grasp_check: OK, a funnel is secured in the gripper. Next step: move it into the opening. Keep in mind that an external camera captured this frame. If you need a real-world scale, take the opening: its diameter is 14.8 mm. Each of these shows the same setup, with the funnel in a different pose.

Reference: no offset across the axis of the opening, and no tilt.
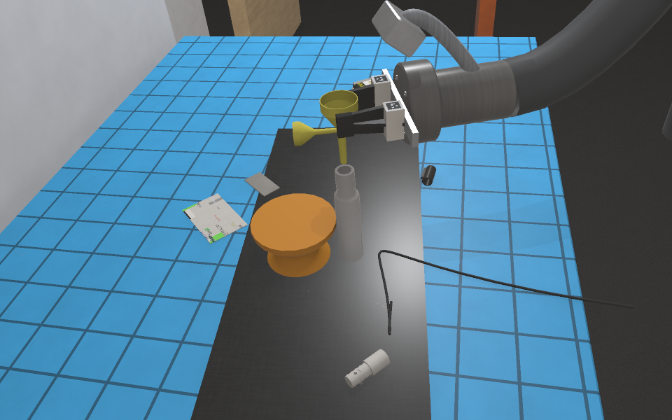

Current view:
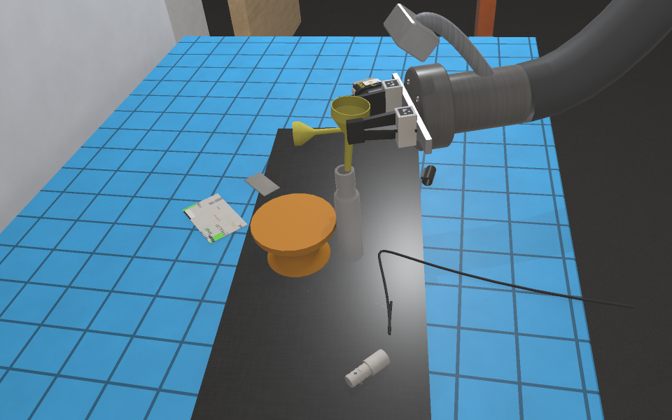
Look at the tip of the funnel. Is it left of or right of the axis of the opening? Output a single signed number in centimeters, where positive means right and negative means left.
0.3

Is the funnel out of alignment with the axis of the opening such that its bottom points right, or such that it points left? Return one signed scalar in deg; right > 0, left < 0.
-6

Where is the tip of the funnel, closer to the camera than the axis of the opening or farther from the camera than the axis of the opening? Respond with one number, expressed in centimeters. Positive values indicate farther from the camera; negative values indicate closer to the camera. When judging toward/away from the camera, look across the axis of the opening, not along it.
-1.5

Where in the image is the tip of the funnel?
[347, 169]

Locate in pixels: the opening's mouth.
[344, 169]

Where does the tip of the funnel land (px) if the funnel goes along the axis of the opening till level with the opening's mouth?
[348, 178]

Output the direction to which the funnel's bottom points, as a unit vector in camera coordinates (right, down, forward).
[-0.02, 0.76, 0.64]
